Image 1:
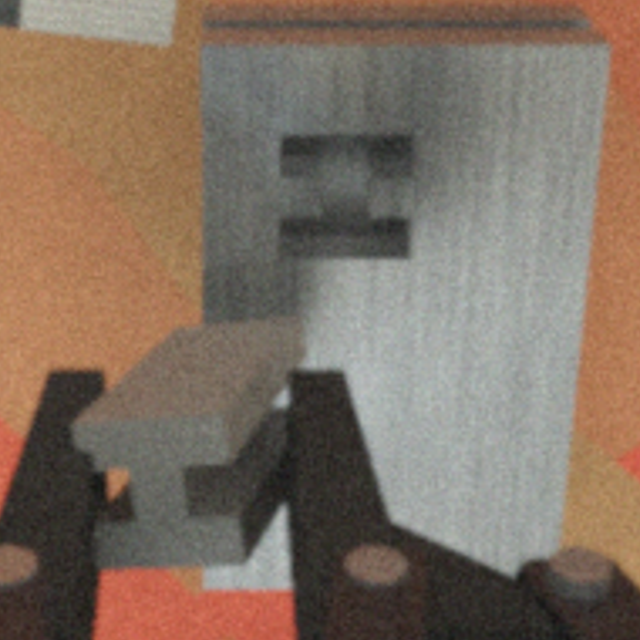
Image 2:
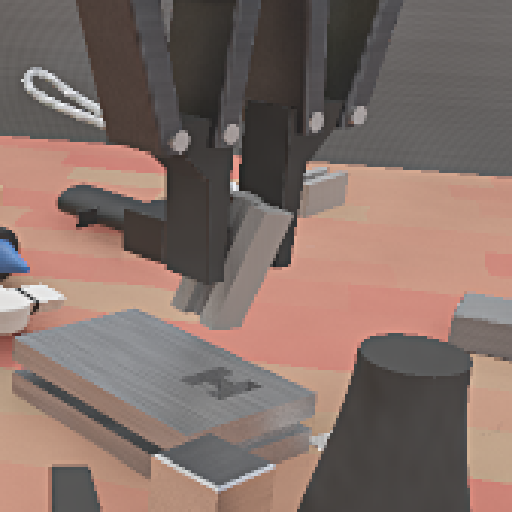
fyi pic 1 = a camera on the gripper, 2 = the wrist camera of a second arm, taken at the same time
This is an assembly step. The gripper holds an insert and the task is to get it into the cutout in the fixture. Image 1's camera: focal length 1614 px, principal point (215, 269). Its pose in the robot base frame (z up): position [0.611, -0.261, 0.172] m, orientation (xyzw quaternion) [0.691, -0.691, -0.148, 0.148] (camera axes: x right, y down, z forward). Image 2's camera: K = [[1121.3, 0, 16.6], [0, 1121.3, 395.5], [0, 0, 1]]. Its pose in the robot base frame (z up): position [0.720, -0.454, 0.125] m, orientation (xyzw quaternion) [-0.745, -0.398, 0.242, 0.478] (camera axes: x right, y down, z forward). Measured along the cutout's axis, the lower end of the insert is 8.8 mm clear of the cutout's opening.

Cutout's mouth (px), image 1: (346, 198)
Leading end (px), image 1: (248, 385)
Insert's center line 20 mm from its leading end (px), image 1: (194, 450)
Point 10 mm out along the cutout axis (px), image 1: (353, 235)
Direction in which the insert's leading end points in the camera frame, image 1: [0.27, -0.23, 0.94]
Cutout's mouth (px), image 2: (220, 382)
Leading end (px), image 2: (205, 316)
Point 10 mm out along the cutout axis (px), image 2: (224, 343)
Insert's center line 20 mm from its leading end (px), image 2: (238, 244)
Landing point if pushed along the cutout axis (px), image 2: (202, 349)
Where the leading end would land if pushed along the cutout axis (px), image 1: (246, 346)
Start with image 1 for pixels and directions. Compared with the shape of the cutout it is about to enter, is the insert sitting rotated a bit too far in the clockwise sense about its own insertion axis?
No
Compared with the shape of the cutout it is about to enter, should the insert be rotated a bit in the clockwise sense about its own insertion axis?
Yes
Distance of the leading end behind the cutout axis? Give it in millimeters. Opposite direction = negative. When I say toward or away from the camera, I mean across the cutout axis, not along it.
+16.0
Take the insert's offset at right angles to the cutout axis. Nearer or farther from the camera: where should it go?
nearer
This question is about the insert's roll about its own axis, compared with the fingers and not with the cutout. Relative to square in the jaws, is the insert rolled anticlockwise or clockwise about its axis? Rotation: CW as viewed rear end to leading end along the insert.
Anticlockwise
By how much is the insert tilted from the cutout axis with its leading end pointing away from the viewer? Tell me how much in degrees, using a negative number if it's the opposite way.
+12
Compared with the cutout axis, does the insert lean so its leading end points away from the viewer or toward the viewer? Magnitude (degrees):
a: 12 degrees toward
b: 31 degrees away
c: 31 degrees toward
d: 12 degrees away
d
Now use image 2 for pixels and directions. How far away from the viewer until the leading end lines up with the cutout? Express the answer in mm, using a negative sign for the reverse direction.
-19.5
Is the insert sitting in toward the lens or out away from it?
out
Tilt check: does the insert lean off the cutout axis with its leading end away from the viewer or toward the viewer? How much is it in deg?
Toward, 4 degrees
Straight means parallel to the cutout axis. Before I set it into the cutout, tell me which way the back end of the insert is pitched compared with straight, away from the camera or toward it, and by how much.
Away from the camera by 4°
